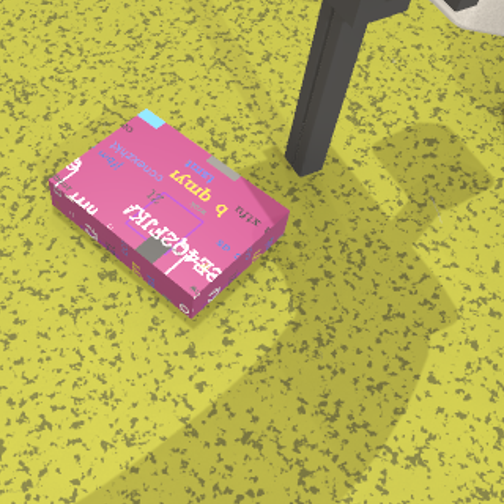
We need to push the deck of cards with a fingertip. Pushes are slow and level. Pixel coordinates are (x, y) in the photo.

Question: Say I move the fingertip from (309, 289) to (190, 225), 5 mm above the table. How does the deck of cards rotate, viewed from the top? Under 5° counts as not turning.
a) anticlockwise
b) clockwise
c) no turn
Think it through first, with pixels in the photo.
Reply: In the photo, it goes mostly left.
The center of mass is at (167, 207). Projected to the push's height, it's at (167, 213).
The push's line passes through the center of mass.
Pushing left, through the center of mass, slides it with almost no turn.
Answer: c
